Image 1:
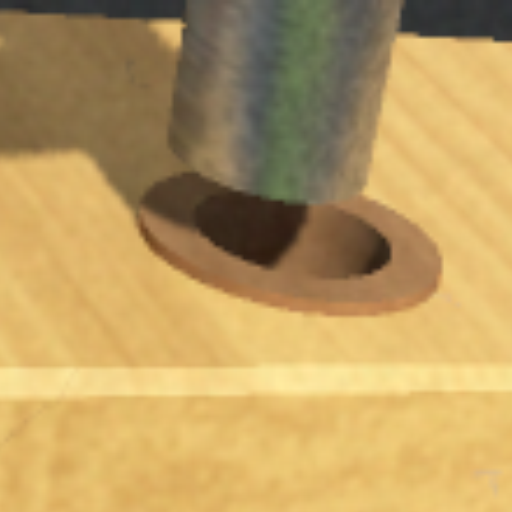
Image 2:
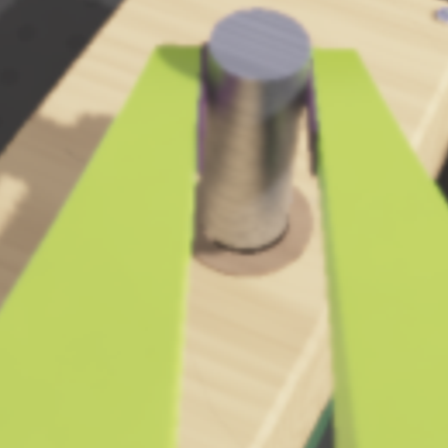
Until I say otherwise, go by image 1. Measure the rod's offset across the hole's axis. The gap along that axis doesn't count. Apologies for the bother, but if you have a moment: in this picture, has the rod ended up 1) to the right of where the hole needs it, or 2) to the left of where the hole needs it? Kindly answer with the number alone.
2
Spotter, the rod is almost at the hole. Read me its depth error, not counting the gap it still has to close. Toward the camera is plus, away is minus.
+2 mm
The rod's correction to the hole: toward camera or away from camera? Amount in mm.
Away from camera, 2 mm.
